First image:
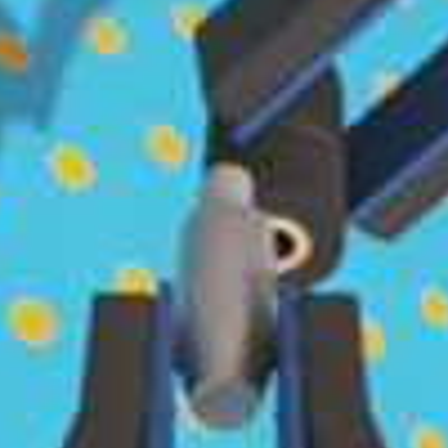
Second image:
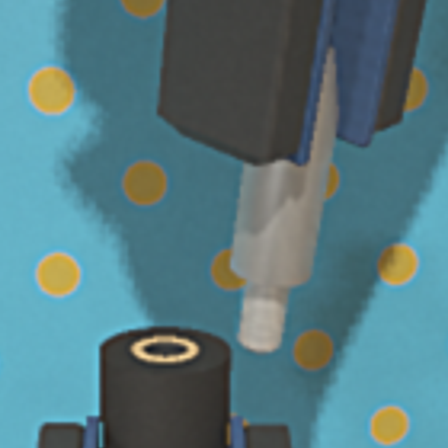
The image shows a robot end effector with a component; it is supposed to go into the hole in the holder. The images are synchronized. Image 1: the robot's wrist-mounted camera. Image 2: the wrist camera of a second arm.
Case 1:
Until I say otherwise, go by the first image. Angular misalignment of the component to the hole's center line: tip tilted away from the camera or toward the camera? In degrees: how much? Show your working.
If it were straight, the component would be seen about 42° from end-on
It's seen about 33° from end-on
Its rear end leans 42 - 33 = 9° toward the camera, so its tip points away from the camera
Answer: 9° away

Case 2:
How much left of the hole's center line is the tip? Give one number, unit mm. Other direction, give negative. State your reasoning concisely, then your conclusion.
Tip at (226, 182), hole at (271, 244)
Gap along the axis ≈ 2.3 mm
Pushed straight in, it lands at (227, 168)
Its miss has a component of 47.2 px left
Scale that way ≈ 8.65 px/mm
Offset = 47.2 / 8.65 = 5.5 mm
Answer: 5.5

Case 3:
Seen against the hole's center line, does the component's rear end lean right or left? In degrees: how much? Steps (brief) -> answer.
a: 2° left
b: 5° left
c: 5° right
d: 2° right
Tip at (226, 182)
30 mm back along its center line: (225, 350)
If it were straight, that would be at (214, 385)
The difference has a component of 10.1 px right
At about 10.24 px/mm, that's 10.1 / 10.24 = 1.0 mm
Its rear end leans asin(1.0 / 30) = 2° that way, so its tip points left
Answer: d

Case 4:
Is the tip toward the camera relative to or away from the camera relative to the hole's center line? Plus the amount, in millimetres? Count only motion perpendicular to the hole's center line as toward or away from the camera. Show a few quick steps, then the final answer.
The first image: tip at (226, 182), hole at (271, 244)
The second image: tip at (258, 345), hole at (165, 349)
Let g be the gap along the axis, d the offset away from the first image's camera, and s the offset to the right in the first image
s ≈ -5.5 mm
In the first image it looks -6.9 mm out along the axis: 0.7 g + 0.72 d + 0.01 s = -6.9
In the second image it looks 0.5 mm out along the axis: 0.93 g + 0.26 d - 0.25 s = 0.5
Solving: g = 2.4 mm, d = -11.8 mm
Answer: 11.8 mm toward
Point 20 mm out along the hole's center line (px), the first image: (267, 372)
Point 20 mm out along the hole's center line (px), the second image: (165, 201)
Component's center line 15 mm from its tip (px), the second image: (275, 238)
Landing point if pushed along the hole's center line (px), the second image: (258, 362)

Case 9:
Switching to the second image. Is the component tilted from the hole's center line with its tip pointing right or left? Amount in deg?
5° left

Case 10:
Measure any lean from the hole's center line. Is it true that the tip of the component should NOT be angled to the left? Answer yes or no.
yes
